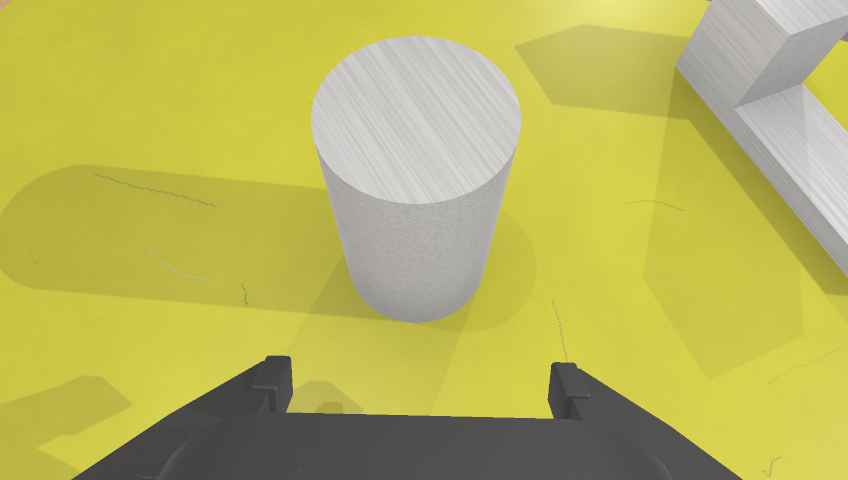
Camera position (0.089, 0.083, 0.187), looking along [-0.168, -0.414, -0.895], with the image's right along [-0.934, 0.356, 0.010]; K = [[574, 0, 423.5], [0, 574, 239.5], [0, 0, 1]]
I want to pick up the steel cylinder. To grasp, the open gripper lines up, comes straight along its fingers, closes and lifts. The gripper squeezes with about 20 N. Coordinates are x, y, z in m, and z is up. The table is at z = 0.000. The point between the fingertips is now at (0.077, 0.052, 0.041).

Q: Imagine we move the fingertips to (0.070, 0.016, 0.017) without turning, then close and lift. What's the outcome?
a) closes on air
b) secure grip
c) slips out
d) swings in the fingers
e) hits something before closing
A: c

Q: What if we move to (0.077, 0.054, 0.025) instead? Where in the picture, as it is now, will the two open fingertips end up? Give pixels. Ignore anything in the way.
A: (305, 395) and (539, 400)

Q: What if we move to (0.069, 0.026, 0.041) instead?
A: (296, 277) and (533, 283)

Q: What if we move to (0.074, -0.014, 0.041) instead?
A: (244, 167) and (459, 172)

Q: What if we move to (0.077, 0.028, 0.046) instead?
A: (265, 287) and (512, 293)

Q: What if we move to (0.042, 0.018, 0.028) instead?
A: (381, 242) and (593, 247)
